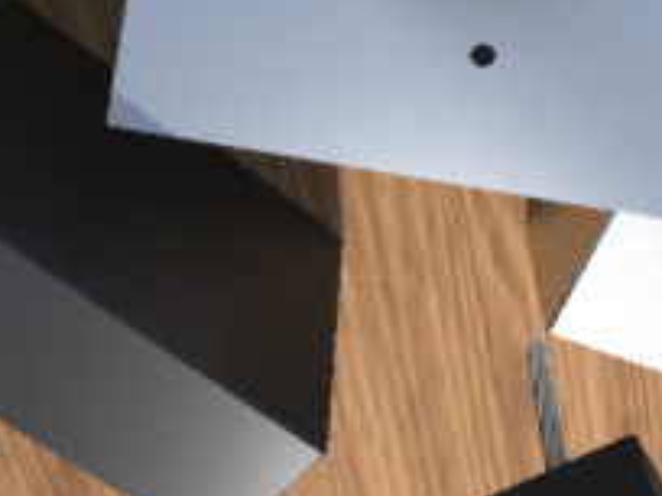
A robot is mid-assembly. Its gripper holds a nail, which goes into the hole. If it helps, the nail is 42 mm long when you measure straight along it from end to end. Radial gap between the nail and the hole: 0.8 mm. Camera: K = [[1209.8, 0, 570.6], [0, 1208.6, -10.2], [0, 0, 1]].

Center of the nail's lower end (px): (533,335)
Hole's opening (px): (482,55)
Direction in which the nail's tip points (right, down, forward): [-0.14, -0.32, 0.94]
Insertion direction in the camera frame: [-0.14, -0.32, 0.94]
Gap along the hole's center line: 71.6 mm
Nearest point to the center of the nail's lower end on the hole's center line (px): (533,329)

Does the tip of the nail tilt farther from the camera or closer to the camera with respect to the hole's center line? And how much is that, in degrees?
0°

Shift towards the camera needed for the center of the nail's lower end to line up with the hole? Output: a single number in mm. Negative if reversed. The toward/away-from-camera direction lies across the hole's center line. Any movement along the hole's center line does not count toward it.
0.7
